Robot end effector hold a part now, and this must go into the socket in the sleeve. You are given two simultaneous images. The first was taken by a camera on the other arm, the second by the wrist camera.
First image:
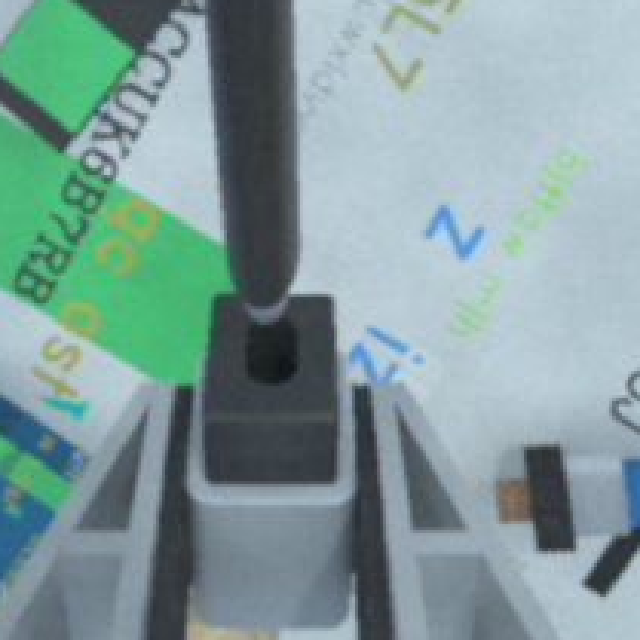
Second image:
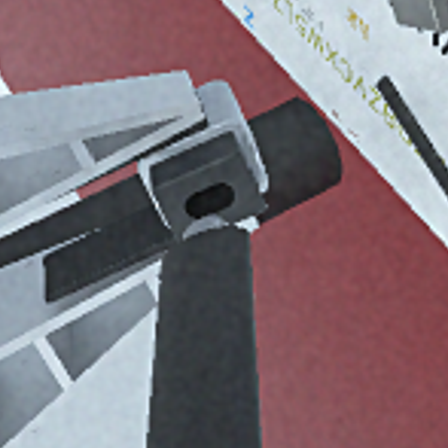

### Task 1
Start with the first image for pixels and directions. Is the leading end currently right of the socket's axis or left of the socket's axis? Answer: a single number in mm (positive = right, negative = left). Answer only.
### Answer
-0.4
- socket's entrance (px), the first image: (271, 349)
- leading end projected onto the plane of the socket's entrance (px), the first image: (266, 361)
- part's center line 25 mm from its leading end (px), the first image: (251, 41)
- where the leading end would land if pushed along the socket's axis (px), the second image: (200, 202)
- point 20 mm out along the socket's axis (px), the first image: (270, 146)
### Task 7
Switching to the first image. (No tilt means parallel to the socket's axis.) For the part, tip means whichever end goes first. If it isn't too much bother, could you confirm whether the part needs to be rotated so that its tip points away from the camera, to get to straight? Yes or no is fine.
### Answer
No
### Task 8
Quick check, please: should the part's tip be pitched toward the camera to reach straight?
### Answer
Yes
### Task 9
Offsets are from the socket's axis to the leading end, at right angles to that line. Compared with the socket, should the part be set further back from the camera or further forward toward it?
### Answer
Further back
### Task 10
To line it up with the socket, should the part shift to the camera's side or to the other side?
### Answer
the other side
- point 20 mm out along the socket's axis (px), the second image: (228, 276)
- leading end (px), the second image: (205, 224)
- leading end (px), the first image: (266, 301)
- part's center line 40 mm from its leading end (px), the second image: (202, 422)
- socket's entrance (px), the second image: (209, 201)
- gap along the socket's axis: 6.3 mm
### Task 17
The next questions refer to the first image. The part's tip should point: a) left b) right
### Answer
a
